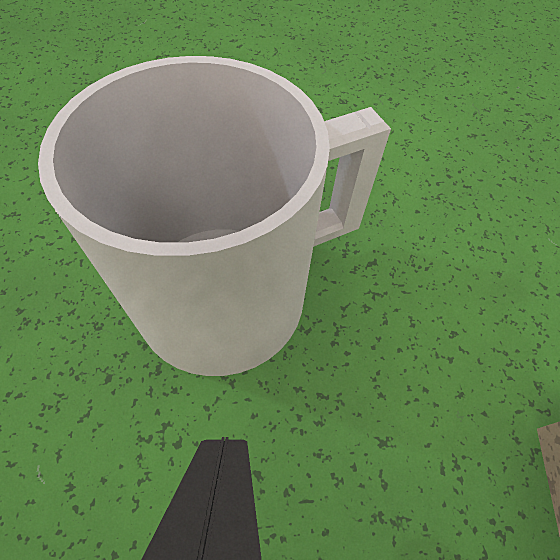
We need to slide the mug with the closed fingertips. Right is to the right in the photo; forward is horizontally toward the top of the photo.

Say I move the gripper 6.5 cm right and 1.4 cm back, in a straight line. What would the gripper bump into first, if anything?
Nothing

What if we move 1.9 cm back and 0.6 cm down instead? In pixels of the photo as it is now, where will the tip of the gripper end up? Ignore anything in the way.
[221, 545]

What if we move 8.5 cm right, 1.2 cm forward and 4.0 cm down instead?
[485, 430]
